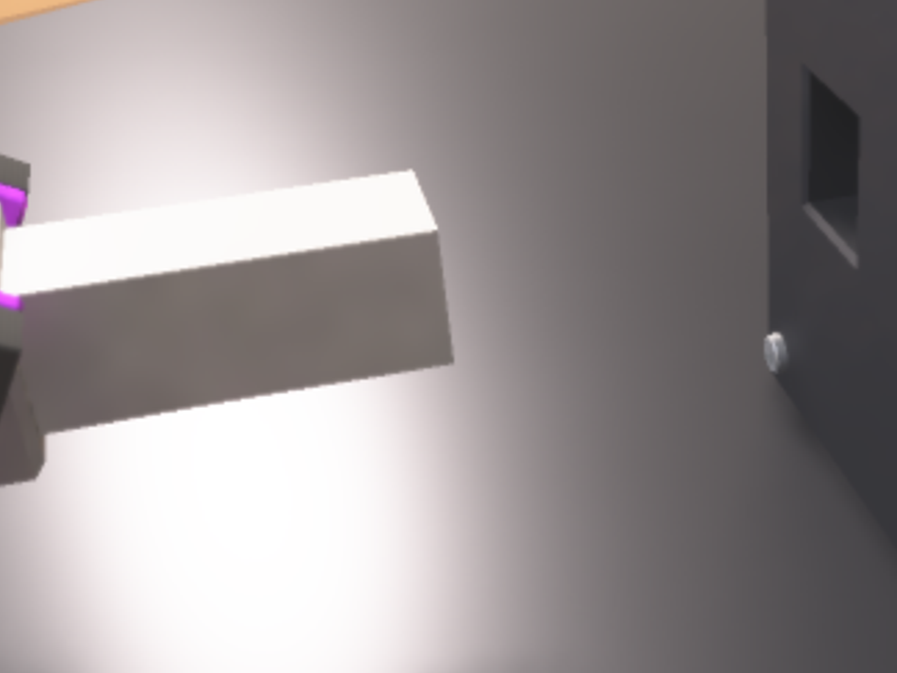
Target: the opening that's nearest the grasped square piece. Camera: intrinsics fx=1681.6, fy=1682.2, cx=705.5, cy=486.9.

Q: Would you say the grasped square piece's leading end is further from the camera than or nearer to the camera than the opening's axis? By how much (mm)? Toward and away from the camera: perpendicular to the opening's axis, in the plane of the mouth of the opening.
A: 2.1 mm further

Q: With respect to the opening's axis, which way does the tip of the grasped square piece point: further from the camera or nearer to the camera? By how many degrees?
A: 0°

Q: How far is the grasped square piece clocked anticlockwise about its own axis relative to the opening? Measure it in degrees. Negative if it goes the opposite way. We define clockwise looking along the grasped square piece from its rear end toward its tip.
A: -1
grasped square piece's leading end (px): (433, 266)
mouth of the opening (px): (828, 164)
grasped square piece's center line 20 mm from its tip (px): (209, 301)
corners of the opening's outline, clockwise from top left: (803, 70), (857, 120), (853, 260), (803, 203)
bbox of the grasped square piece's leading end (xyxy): [412, 170, 454, 363]
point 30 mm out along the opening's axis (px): (520, 211)
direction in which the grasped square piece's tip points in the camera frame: [0.95, -0.19, 0.24]
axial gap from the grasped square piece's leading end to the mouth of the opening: 38.5 mm
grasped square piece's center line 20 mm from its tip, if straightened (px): (209, 301)
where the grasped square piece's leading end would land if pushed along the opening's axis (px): (826, 203)
